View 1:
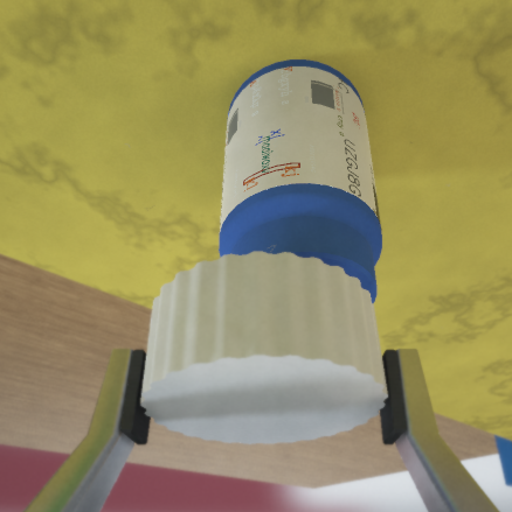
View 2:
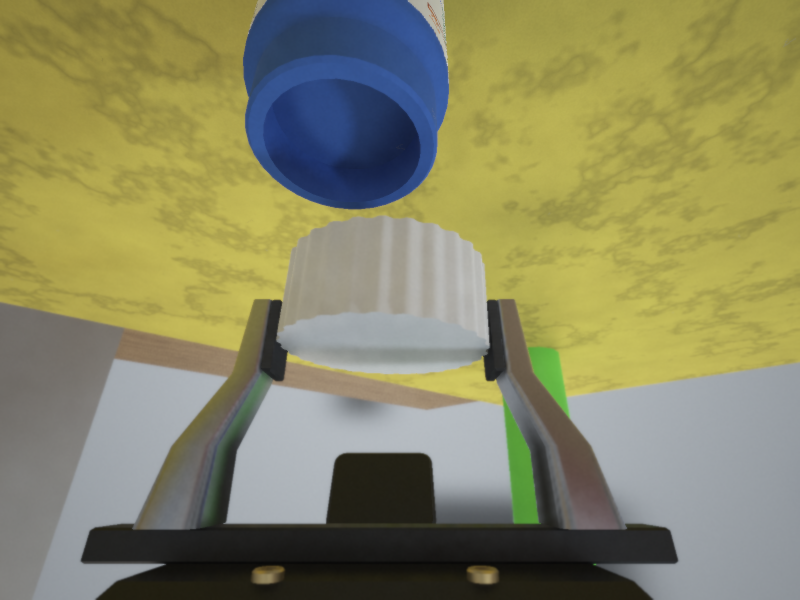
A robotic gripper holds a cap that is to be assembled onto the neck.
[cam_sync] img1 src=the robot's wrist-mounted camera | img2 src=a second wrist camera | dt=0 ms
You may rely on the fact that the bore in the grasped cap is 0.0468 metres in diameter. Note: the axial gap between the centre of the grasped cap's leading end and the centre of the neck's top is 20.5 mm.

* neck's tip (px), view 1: (301, 301)
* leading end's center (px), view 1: (264, 323)
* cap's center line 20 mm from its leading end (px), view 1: (265, 402)
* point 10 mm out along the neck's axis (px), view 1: (302, 330)
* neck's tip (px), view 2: (343, 151)
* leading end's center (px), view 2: (387, 272)
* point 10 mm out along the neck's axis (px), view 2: (340, 183)
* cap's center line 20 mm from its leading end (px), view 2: (383, 343)
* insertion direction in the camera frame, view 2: [0.01, -0.90, 0.43]
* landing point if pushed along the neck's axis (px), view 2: (389, 212)
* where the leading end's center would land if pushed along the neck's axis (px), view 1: (264, 254)
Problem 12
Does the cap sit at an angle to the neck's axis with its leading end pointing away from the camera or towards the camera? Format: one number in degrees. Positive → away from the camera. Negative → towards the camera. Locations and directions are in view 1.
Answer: 1
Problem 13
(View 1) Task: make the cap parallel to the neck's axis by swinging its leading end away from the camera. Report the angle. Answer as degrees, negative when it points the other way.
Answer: -1
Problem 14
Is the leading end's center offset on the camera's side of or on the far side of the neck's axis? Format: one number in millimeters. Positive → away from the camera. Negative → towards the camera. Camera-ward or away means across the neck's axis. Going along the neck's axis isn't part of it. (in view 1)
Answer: -22.9
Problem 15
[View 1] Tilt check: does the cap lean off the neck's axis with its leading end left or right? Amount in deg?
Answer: left, 1°
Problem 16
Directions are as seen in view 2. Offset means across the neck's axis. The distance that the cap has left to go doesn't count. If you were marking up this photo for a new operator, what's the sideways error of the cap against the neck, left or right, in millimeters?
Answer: Right, 12.9 mm
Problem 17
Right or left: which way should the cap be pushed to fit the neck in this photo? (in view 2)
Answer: It should be pushed to the left.
